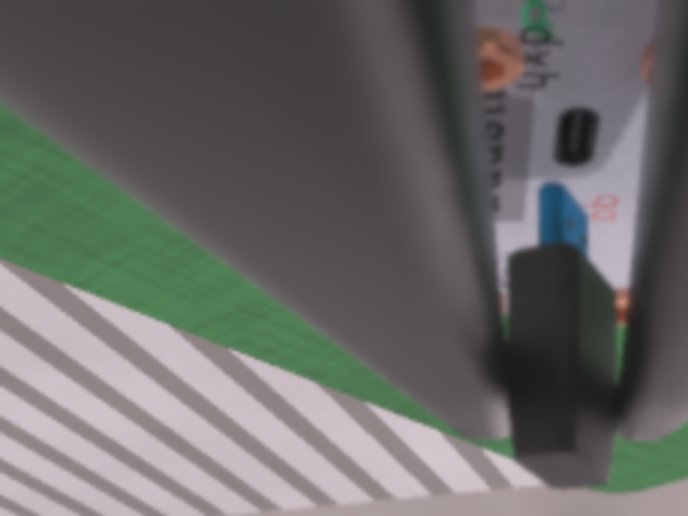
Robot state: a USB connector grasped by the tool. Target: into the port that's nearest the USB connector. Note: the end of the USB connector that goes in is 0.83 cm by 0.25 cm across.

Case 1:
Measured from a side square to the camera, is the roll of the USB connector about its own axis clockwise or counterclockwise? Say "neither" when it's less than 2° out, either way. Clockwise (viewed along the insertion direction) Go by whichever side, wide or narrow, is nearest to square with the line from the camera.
counterclockwise
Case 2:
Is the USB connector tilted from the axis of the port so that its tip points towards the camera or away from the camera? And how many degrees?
towards, 3.4°
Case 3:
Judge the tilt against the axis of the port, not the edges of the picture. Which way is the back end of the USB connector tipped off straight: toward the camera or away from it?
The back end is tipped away from the camera.
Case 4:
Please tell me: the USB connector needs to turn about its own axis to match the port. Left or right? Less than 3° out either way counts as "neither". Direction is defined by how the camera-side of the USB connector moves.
right
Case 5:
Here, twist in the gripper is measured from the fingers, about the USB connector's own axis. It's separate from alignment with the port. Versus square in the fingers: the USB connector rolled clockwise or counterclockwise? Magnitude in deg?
counterclockwise, 21.0°
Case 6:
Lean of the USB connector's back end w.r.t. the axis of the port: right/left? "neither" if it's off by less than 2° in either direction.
neither
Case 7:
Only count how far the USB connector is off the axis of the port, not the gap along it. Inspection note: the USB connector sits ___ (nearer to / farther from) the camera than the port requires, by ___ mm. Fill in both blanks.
Farther from, 0.8 mm
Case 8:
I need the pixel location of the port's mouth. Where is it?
[576, 137]
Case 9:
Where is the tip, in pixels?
[564, 201]
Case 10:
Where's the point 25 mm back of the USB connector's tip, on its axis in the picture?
[562, 466]
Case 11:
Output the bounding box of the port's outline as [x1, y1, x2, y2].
[558, 110, 594, 163]
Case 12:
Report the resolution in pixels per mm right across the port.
11.0
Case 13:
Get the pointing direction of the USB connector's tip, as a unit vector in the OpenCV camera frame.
[0.01, -0.96, 0.28]
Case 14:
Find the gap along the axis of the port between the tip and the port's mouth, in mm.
6.1 mm
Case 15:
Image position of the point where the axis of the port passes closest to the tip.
[577, 196]
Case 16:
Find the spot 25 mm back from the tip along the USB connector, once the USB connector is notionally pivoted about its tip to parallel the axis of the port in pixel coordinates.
[568, 461]
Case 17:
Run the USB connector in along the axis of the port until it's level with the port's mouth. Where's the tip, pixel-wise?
[563, 143]
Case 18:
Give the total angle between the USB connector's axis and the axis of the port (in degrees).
3.6°
